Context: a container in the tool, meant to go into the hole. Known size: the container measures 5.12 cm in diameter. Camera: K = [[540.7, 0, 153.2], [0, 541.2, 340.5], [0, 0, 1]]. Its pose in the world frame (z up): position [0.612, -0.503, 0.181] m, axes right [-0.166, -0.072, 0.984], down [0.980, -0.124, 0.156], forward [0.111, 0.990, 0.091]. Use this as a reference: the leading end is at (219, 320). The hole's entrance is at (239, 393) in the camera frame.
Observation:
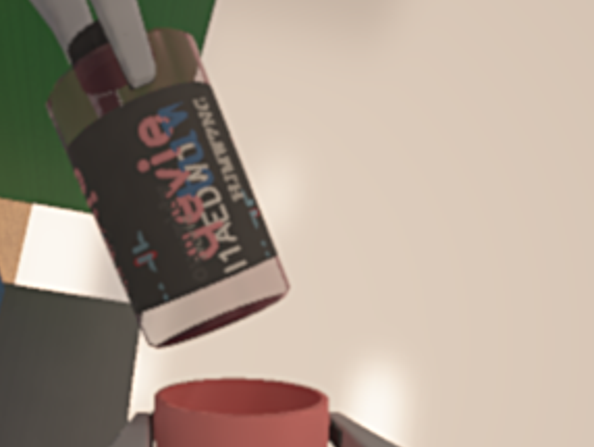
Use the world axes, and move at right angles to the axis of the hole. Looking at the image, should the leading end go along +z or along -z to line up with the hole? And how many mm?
+z, 7 mm

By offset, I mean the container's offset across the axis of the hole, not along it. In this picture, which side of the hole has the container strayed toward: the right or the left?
It has strayed toward the left.

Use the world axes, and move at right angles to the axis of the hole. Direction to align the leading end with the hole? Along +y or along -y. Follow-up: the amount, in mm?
Can't tell exactly from this view: somewhere between 3 mm -y and 7 mm +y. I'd look again from closer, or from another side.
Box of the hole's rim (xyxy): [160, 378, 321, 414]

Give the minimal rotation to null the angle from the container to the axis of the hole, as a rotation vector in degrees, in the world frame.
[-1, 22, 3]
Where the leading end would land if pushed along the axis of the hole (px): (219, 394)
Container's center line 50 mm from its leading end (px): (162, 180)

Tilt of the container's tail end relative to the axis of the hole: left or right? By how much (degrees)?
Left, 22.0 degrees

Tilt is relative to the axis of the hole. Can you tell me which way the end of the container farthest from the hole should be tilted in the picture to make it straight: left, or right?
Right
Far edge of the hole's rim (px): (238, 378)

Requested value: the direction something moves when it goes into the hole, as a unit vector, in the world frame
[0.98, 0.00, 0.18]

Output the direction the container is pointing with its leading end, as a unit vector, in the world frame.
[0.84, -0.05, 0.53]
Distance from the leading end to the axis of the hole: 7 mm
